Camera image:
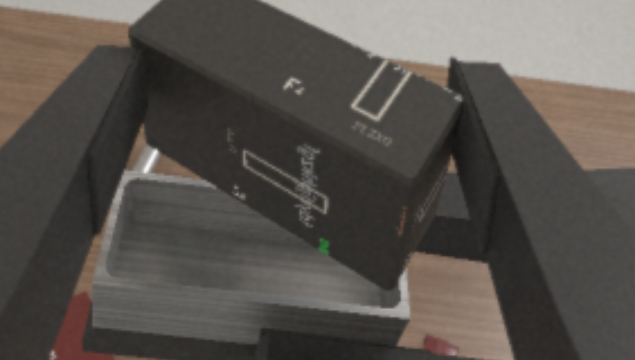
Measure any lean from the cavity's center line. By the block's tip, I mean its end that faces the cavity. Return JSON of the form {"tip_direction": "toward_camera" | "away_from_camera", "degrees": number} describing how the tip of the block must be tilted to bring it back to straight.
{"tip_direction": "toward_camera", "degrees": 3}

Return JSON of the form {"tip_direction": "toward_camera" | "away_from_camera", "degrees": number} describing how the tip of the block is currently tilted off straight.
{"tip_direction": "away_from_camera", "degrees": 3}

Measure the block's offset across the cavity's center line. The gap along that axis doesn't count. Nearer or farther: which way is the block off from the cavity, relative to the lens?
Farther

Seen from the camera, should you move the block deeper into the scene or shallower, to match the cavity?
Shallower

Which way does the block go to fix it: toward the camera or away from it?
Toward the camera, 4 mm.

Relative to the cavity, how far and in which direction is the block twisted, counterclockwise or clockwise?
It's twisted 31° clockwise.

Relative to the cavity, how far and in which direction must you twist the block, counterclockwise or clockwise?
Twist it 31° counterclockwise.

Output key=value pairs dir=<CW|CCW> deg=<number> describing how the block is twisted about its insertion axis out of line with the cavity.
dir=CW deg=31

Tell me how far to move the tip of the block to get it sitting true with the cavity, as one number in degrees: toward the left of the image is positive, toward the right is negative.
7°

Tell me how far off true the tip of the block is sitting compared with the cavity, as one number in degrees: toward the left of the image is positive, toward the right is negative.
-7°

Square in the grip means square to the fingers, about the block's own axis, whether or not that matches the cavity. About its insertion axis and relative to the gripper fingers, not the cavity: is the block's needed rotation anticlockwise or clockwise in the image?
anticlockwise

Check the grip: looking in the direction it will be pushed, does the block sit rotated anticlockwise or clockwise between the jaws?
It sits rotated clockwise between the jaws.

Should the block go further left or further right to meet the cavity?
left
